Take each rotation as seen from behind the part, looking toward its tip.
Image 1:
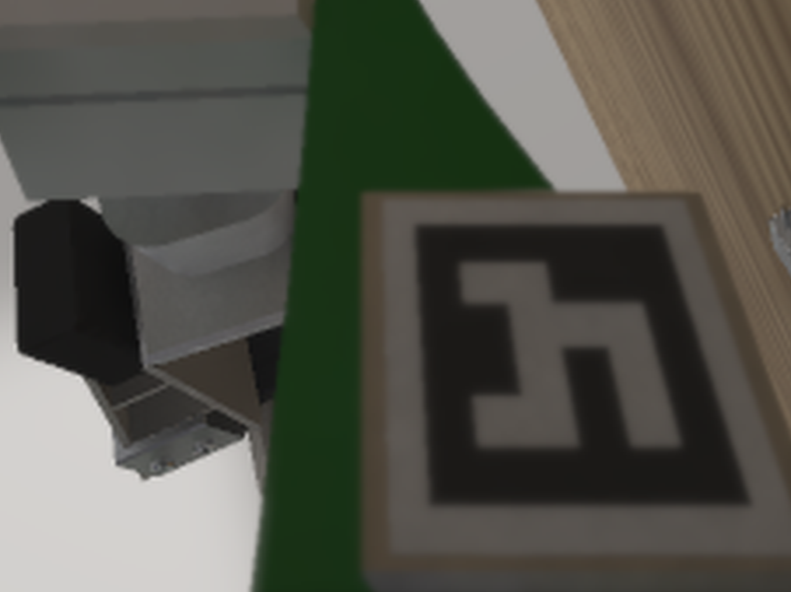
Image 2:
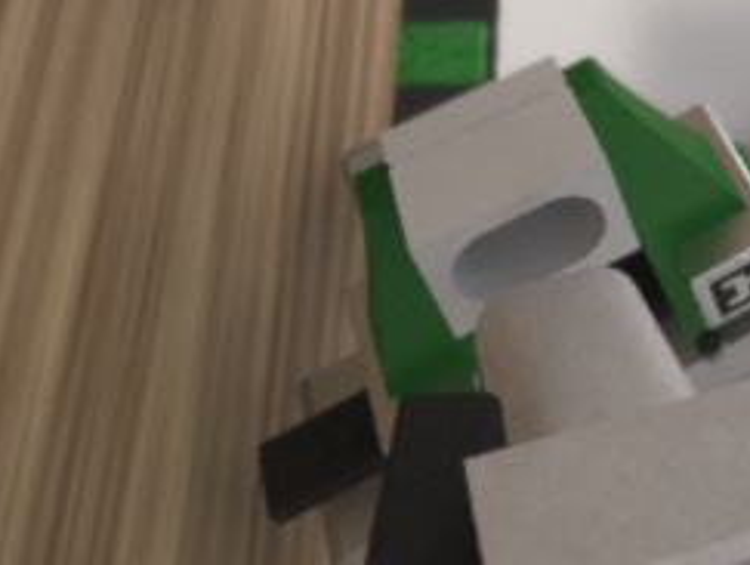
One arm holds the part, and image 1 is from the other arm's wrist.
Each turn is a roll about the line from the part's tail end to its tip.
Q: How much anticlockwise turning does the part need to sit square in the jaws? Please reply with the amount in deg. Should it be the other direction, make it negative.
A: -5

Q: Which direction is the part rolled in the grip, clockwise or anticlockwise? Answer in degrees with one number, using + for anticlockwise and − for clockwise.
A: 5
